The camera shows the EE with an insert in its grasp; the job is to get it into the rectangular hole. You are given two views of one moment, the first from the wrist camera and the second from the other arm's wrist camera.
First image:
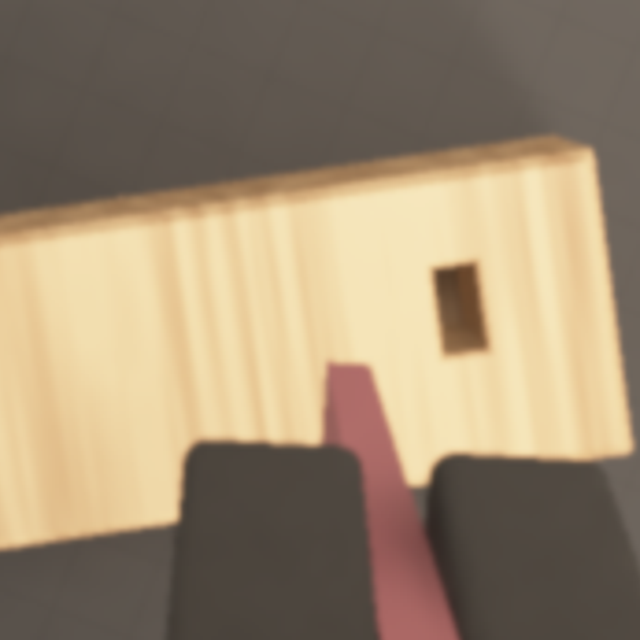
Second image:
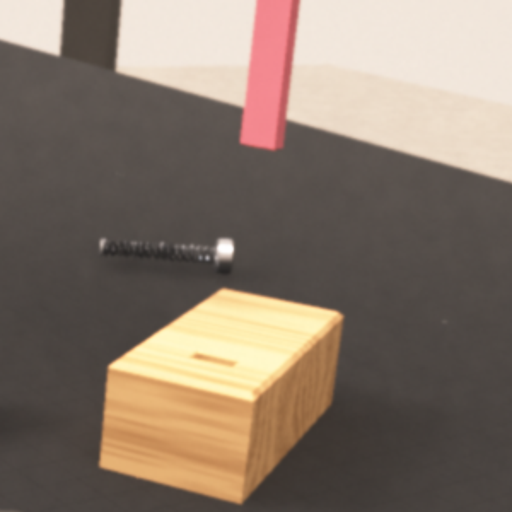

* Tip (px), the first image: (345, 411)
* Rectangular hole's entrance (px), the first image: (459, 309)
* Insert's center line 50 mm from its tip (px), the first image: (382, 577)
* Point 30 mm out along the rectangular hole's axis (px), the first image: (501, 355)
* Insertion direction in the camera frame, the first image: [-0.05, -0.06, 1.00]
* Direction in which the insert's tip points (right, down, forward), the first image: [-0.02, -0.08, 1.00]
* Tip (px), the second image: (261, 146)
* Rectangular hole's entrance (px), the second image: (214, 358)
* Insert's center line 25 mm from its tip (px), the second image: (274, 30)
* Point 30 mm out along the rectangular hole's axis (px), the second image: (229, 225)
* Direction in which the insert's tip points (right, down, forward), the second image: [-0.09, 0.96, 0.28]
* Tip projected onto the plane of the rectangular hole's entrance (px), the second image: (238, 339)
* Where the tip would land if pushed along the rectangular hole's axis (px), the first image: (312, 331)

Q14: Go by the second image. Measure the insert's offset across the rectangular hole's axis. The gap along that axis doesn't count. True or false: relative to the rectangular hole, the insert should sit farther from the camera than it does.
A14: False

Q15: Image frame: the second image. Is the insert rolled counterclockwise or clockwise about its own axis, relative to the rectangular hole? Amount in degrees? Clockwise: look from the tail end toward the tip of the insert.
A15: Clockwise, 12°

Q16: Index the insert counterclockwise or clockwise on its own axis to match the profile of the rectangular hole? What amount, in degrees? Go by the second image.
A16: Counterclockwise, 12°

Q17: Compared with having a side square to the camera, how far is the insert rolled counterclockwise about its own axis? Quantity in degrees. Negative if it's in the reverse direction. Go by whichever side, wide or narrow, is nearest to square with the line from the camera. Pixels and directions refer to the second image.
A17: -29

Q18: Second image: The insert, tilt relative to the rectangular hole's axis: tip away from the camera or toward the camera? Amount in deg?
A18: Toward, 2°

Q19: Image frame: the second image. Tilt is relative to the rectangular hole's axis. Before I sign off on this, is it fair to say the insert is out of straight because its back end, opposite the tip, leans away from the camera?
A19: Yes

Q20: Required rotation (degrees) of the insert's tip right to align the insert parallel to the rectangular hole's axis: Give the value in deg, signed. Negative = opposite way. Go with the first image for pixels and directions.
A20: -2

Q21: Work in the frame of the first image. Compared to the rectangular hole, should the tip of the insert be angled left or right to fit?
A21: Left.

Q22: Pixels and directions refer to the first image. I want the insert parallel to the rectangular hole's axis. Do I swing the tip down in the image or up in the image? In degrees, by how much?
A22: Down, 1°
